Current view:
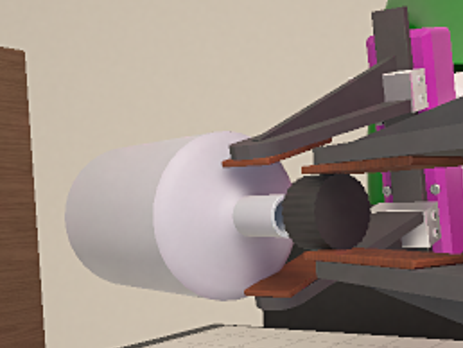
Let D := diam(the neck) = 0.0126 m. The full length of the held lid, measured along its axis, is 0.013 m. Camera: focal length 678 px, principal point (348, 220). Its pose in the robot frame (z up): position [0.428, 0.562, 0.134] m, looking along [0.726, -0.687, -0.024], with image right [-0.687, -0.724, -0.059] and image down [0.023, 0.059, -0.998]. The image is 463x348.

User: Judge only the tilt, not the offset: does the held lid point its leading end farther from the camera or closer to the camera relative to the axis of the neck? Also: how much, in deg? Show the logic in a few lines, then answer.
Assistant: If it were straight, the held lid would be seen about 40° from end-on
It's seen about 41° from end-on
Its tail end leans 41 - 40 = 1° farther from the camera, so its leading end points closer to the camera
Answer: 1 degree closer

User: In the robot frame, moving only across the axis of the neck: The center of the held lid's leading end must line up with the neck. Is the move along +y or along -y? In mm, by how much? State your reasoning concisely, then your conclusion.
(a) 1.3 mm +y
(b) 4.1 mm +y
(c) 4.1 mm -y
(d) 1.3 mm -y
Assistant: Move down in the image ≈ 0.9 mm, along [0.03, 0.05, -1.00]
Move farther from the camera ≈ 4.1 mm, along [0.00, -1.00, -0.05]
y: 0.9 × 0.05 + 4.1 × -1.0 = -4.1 mm
Answer: c

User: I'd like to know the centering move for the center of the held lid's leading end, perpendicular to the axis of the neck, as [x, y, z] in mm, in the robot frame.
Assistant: [0.0, -4.0, -1.1]

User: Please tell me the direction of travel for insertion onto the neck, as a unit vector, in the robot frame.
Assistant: [1.00, 0.00, 0.03]

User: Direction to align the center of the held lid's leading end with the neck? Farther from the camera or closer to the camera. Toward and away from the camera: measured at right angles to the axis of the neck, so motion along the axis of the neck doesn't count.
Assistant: Farther

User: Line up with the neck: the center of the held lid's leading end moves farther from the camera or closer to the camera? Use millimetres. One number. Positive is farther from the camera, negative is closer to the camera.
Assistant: 4.1

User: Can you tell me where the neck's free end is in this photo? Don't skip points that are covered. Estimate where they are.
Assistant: (288, 216)

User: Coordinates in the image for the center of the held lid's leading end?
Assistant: (310, 212)

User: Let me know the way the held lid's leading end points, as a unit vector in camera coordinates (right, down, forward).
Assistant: [-0.69, 0.01, 0.72]

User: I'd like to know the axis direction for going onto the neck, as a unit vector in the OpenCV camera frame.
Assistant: [-0.69, 0.00, 0.73]

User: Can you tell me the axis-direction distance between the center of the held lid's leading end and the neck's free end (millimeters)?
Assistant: 14.7

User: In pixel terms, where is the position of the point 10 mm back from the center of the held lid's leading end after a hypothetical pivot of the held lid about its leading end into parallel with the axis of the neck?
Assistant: (335, 212)

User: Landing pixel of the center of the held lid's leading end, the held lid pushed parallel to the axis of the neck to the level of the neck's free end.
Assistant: (277, 213)
